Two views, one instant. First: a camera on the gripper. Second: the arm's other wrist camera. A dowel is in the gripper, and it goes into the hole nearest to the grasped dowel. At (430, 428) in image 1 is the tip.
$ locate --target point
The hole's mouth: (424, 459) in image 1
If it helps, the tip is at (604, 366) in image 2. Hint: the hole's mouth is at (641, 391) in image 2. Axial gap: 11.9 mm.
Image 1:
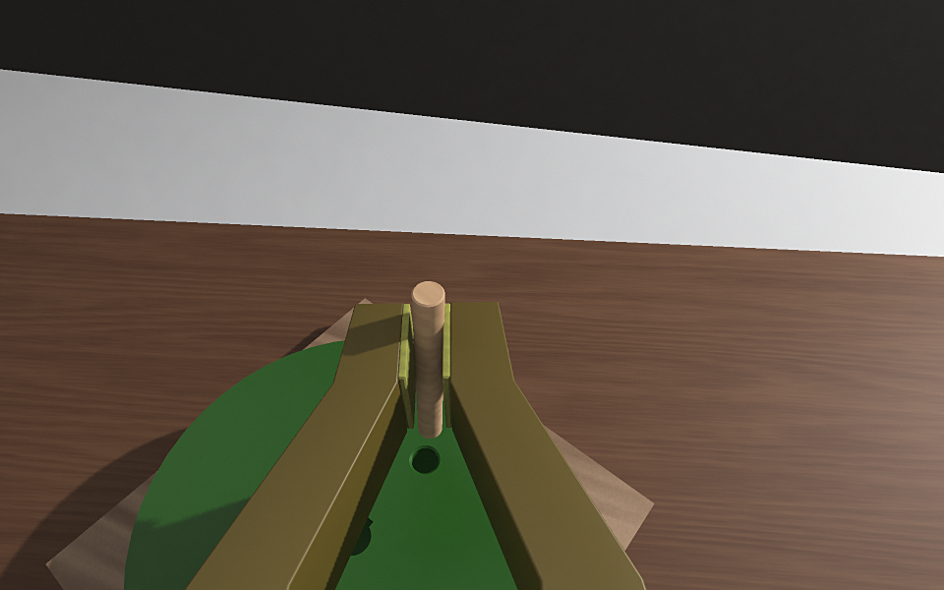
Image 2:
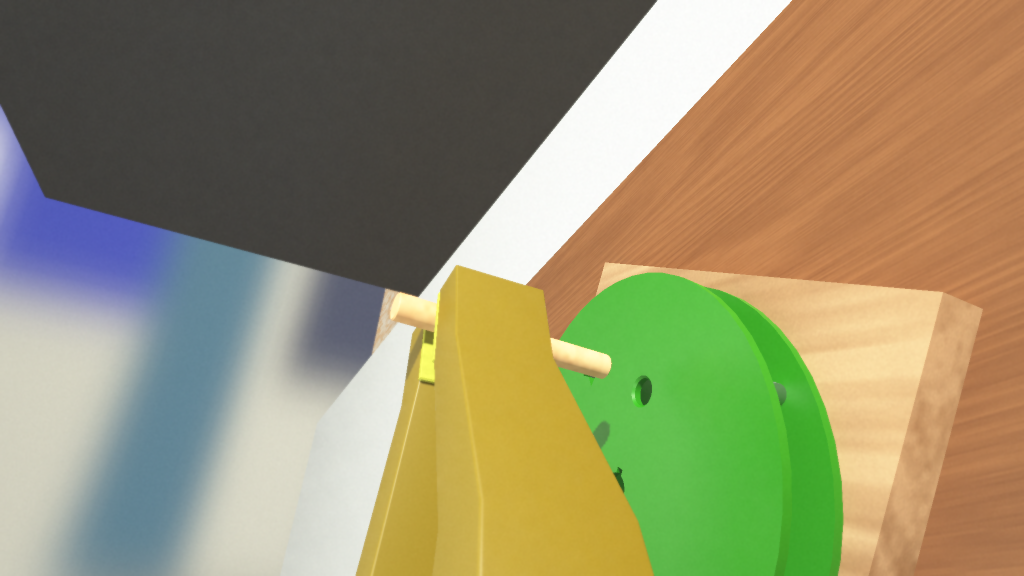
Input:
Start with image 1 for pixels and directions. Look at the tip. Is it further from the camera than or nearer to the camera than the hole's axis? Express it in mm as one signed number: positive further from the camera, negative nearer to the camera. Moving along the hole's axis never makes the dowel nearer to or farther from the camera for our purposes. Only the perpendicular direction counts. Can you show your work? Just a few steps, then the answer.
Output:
Image 1: tip at (430, 428), hole at (424, 459)
Image 2: tip at (604, 366), hole at (641, 391)
Let g be the gap along the axis, d the offset away from image 1's camera, and s the offset to the right in image 1
s ≈ 2.4 mm
In image 1 it looks 7.2 mm out along the axis: 0.4 g + 0.92 d - 0.02 s = 7.2
In image 2 it looks 9.6 mm out along the axis: 0.8 g + 0.4 d - 0.44 s = 9.6
Solving: g = 12.0 mm, d = 2.7 mm
Final answer: +2.7
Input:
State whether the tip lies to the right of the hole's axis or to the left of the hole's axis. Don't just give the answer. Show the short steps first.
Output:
Tip at (430, 428), hole at (424, 459)
Gap along the axis ≈ 11.9 mm
Pushed straight in, it lands at (432, 448)
Its miss has a component of 9.3 px to the right
Scale that way ≈ 3.85 px/mm
Offset = 9.3 / 3.85 = 2.4 mm
Final answer: right
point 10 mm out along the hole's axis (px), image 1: (422, 443)
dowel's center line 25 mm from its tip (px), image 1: (429, 375)
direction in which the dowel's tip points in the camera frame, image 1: [-0.05, 0.63, 0.77]
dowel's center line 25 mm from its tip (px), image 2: (514, 340)
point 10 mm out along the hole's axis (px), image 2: (608, 383)
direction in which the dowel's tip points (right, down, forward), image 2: [0.87, 0.30, 0.39]
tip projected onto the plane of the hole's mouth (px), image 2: (644, 376)
